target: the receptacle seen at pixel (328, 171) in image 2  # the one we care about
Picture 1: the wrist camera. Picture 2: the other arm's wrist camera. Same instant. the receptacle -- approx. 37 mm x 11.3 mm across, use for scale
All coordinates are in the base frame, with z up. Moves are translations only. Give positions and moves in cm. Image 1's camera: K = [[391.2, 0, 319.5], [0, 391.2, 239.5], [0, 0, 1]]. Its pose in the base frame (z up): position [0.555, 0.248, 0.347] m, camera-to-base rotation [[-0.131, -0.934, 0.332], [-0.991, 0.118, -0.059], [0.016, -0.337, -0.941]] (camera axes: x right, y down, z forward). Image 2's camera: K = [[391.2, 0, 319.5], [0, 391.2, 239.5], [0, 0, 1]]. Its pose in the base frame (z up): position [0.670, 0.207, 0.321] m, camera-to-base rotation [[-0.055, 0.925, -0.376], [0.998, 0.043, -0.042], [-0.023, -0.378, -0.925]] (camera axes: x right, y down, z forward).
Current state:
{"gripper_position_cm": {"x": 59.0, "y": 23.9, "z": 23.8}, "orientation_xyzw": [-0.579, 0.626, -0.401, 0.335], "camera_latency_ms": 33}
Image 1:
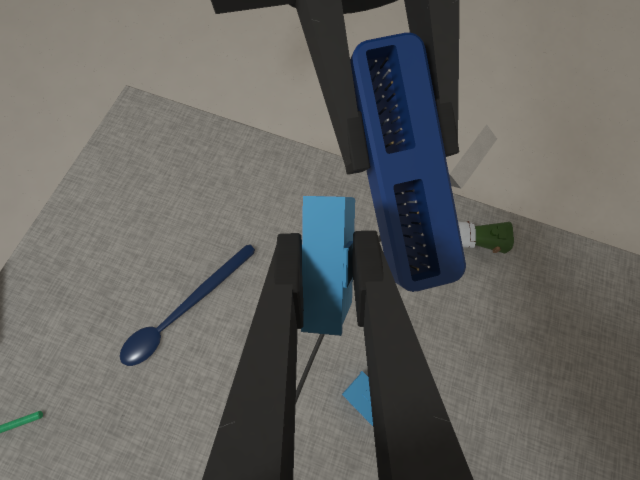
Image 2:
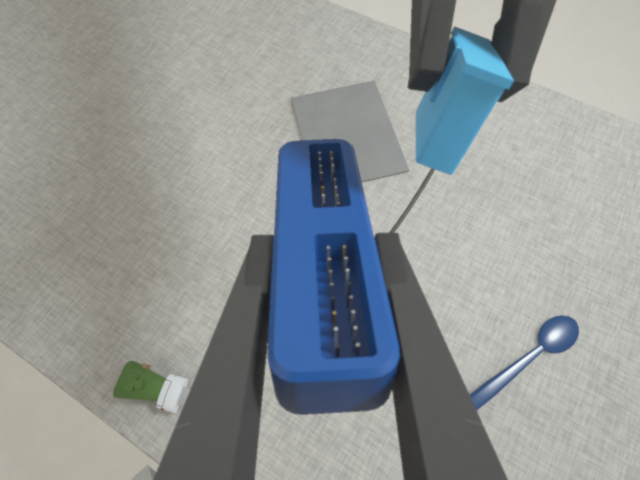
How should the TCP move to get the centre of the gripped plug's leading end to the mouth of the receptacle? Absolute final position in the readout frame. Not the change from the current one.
{"x": 59.7, "y": 20.8, "z": 22.9}
